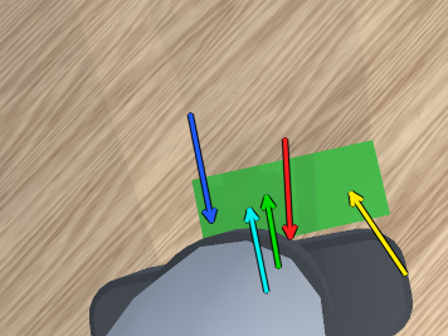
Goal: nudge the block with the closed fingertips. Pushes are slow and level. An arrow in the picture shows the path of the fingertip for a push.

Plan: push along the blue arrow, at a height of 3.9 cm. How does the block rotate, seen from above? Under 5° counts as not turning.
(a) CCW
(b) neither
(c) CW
a

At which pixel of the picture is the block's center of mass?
(293, 198)

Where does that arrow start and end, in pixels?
From (190, 114) to (211, 220)
